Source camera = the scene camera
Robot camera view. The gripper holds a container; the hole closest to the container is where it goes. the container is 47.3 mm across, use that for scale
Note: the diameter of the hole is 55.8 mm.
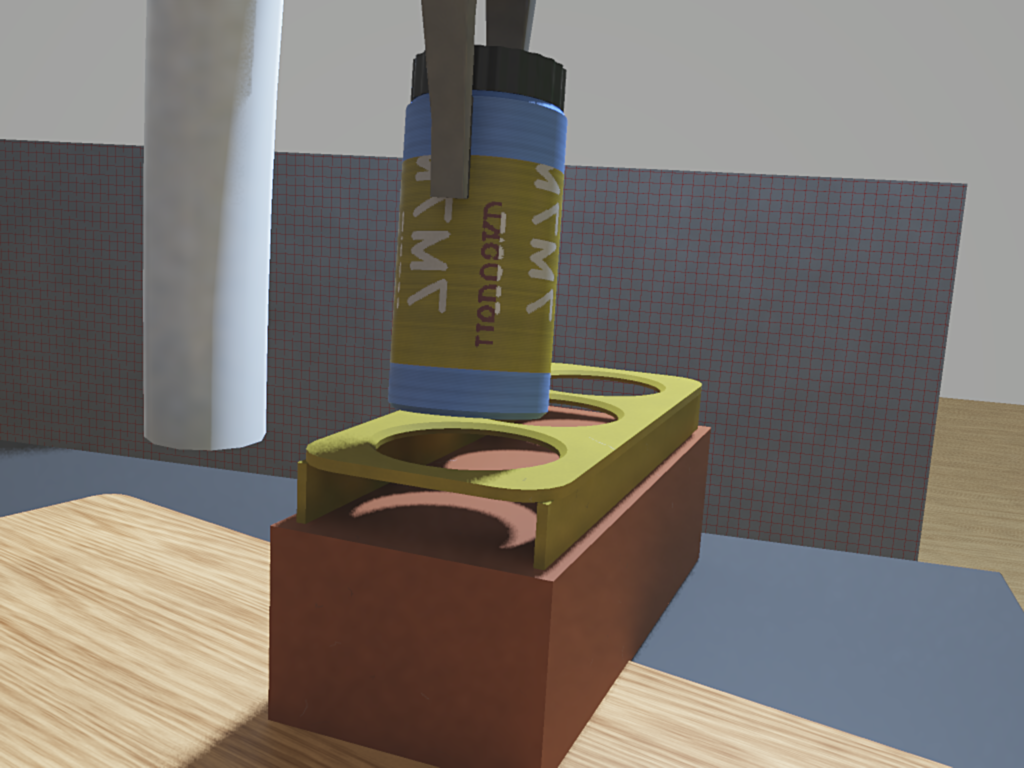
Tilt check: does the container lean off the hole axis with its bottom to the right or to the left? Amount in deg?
left, 1.0°
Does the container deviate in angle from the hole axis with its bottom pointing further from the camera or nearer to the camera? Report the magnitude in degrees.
nearer, 8.1°
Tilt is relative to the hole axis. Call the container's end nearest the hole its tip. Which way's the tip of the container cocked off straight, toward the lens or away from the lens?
Toward
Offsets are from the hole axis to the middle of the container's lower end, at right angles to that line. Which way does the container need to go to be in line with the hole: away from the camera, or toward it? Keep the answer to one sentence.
It needs to go away from the camera.
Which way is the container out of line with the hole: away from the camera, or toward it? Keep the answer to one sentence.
It is out of line toward the camera.
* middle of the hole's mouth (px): [468, 443]
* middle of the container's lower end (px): [467, 412]
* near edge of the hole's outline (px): [467, 467]
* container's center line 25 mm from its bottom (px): [473, 327]
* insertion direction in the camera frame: [-0.05, 0.98, 0.18]
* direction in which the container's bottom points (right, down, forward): [-0.07, 1.00, 0.04]
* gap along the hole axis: 10.5 mm
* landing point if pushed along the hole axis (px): [466, 446]
